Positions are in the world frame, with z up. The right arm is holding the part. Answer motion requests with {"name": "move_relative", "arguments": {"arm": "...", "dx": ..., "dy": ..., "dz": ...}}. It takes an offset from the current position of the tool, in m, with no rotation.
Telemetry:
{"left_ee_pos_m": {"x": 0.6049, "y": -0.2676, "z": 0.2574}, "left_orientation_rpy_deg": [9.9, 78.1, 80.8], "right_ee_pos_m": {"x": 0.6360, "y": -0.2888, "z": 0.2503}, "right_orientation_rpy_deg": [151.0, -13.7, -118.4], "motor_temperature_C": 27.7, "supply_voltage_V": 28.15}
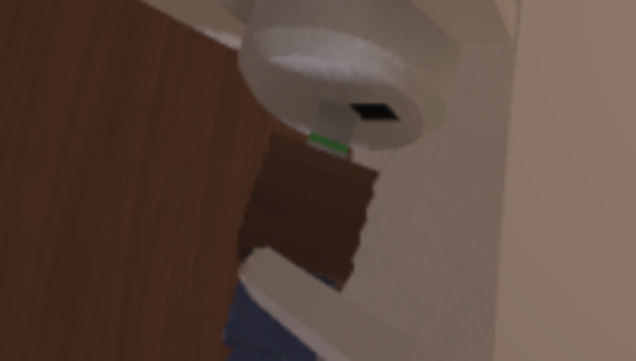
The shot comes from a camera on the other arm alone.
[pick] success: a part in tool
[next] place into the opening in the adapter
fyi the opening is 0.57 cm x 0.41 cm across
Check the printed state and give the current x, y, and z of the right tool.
{"x": 0.6360, "y": -0.2888, "z": 0.2503}
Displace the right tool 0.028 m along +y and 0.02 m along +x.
{"name": "move_relative", "arguments": {"arm": "right", "dx": 0.0200, "dy": 0.0280, "dz": 0.0000}}
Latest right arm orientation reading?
[151.0, -13.7, -118.4]
